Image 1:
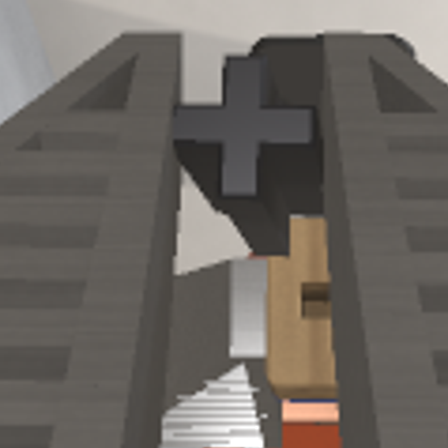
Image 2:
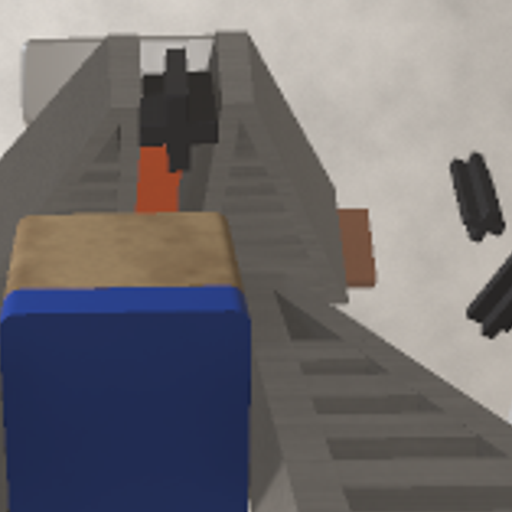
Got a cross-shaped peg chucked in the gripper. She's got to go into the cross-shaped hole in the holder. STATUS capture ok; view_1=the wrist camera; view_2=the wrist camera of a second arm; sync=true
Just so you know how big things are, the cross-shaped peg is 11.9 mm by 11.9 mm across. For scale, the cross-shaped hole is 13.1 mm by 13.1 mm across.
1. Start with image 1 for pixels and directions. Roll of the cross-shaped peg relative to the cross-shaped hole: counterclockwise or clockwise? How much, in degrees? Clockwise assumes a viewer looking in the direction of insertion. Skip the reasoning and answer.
clockwise, 2°
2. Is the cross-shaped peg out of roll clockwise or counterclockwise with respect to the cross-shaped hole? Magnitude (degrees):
clockwise, 2°
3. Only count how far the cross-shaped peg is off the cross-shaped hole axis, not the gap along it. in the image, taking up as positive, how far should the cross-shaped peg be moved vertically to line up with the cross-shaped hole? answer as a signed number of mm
-2 mm
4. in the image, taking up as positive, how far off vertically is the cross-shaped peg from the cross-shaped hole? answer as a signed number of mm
+2 mm
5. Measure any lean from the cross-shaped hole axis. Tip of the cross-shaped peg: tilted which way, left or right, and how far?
3° to the right
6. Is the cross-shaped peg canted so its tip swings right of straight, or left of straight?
Right
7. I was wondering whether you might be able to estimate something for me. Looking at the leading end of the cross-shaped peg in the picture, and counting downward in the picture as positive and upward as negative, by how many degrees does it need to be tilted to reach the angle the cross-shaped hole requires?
+3°
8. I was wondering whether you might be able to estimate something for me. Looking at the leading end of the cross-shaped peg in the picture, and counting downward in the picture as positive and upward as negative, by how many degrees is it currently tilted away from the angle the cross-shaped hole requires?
-3°
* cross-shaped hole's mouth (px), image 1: (348, 300)
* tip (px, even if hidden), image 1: (274, 198)
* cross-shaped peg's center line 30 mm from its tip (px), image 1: (248, 140)
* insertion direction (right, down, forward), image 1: [0.06, 0.40, 0.92]
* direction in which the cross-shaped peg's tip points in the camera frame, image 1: [0.10, 0.35, 0.93]
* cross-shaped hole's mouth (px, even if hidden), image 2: (124, 307)
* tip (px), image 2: (178, 134)
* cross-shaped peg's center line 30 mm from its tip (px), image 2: (177, 89)
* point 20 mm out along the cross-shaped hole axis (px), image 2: (122, 237)
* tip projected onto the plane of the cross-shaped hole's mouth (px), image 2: (202, 289)
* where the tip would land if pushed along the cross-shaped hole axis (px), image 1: (286, 284)
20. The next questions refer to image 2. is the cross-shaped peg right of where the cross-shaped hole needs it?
yes
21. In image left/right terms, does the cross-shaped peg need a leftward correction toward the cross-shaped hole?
Yes
